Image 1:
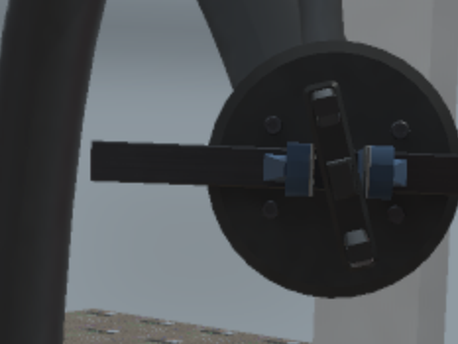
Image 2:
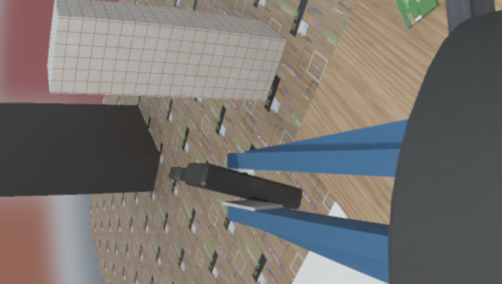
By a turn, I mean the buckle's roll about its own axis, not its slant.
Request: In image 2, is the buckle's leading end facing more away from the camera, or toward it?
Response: Away

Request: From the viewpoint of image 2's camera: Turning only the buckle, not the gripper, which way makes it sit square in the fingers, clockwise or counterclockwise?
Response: Counterclockwise
